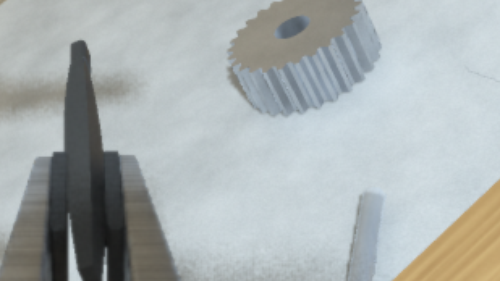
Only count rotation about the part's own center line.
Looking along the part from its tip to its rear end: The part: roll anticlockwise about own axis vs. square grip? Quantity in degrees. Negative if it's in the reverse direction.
-19

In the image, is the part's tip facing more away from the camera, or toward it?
Away

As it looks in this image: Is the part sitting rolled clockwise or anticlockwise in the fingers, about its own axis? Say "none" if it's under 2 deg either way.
Anticlockwise
